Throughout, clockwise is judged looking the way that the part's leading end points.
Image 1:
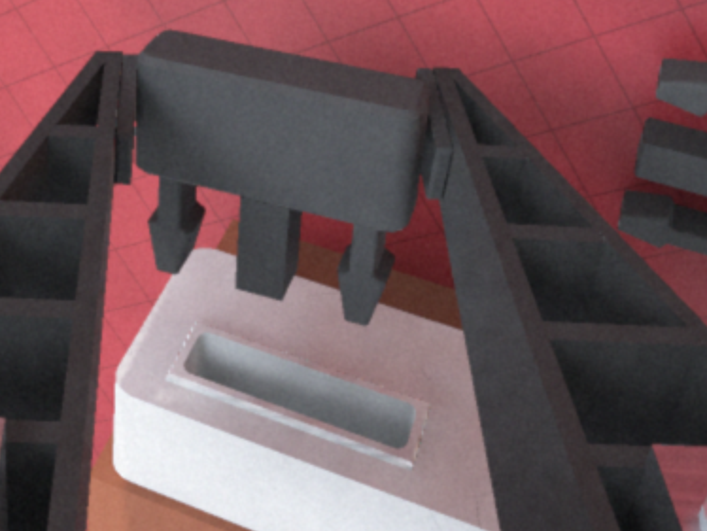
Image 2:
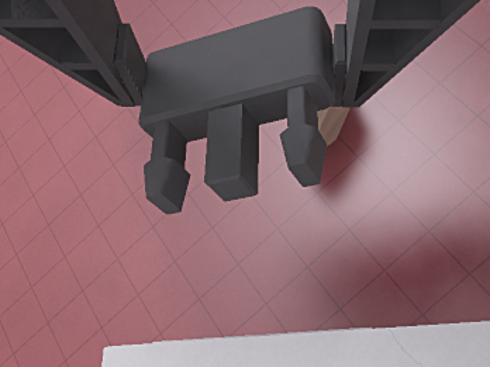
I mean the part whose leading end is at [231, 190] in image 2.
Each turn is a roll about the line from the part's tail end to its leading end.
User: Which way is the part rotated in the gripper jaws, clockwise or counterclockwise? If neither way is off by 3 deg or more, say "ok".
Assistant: clockwise
